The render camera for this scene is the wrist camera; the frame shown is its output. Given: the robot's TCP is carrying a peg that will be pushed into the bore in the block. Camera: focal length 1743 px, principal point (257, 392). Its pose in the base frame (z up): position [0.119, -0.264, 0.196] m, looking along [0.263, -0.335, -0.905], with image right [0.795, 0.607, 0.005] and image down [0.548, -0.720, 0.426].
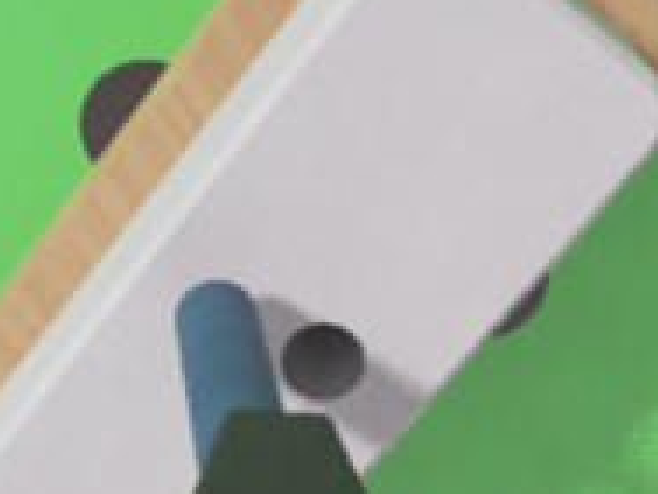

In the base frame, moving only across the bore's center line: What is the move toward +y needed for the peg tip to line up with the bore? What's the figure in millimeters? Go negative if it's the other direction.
0.9
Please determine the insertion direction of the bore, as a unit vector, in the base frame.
[0.00, 0.00, -1.00]
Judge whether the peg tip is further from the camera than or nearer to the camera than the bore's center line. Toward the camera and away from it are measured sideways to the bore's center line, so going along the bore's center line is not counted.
nearer
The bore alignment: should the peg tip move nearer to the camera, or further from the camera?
further
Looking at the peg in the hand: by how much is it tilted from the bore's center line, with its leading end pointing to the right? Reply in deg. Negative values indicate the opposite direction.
-6
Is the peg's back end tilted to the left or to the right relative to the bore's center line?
right
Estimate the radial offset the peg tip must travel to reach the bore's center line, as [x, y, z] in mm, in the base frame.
[10.9, 0.9, 0.0]
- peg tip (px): (216, 318)
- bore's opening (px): (323, 362)
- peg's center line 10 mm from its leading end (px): (227, 369)
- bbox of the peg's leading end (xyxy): [174, 279, 258, 357]
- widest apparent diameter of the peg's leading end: 85 px
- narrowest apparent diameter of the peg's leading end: 77 px
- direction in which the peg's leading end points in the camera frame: [-0.11, -0.44, 0.89]
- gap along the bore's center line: 4.2 mm
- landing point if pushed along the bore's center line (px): (217, 300)
